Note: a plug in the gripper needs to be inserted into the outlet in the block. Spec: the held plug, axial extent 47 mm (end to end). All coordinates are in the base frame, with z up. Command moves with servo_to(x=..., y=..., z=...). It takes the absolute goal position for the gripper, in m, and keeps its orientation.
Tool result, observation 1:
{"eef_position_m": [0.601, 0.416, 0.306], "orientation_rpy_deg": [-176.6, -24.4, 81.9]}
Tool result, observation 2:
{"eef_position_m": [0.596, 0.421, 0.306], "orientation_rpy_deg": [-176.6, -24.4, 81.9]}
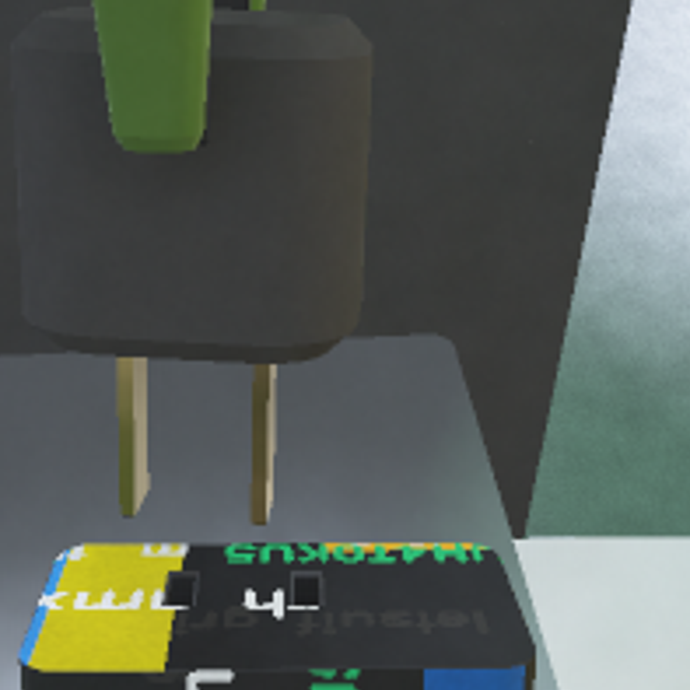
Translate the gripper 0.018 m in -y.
servo_to(x=0.596, y=0.403, z=0.306)
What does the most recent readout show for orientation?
[-176.6, -24.4, 81.9]
